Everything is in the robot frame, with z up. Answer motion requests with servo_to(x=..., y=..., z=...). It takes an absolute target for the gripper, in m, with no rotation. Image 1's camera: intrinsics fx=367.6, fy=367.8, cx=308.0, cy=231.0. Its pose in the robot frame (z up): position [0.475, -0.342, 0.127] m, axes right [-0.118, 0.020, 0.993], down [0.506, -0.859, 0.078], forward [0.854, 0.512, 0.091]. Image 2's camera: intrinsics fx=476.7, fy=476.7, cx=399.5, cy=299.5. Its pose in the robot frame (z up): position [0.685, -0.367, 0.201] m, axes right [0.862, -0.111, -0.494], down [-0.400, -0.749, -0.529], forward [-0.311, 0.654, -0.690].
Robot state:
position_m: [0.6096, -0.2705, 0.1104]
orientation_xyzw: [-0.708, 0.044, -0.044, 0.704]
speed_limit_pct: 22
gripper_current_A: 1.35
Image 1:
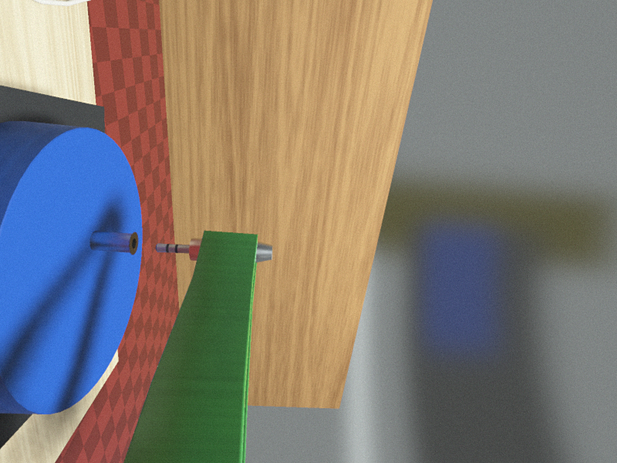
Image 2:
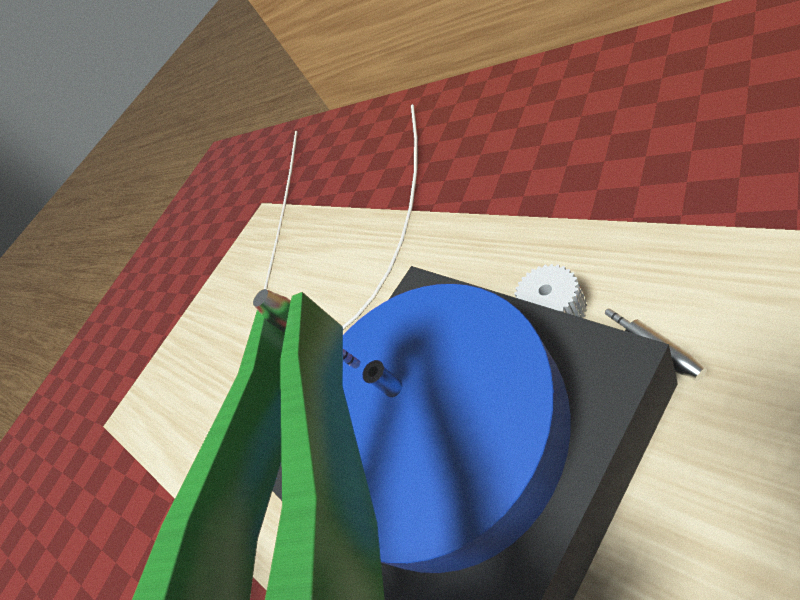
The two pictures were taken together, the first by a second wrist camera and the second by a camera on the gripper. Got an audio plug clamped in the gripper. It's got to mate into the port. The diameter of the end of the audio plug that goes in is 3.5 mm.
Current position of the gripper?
[0.6096, -0.2705, 0.1104]
